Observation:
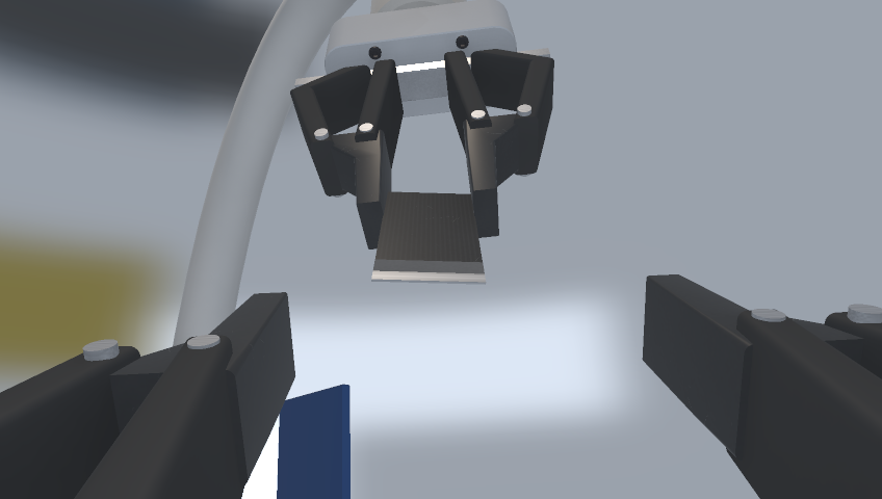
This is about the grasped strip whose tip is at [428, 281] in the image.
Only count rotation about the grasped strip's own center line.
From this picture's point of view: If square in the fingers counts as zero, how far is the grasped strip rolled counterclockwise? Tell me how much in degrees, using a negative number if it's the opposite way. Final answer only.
-9
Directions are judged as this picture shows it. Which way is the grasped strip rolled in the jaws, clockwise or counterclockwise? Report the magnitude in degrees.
Clockwise, 9 degrees
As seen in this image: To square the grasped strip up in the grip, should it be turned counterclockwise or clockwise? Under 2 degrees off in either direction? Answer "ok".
Counterclockwise
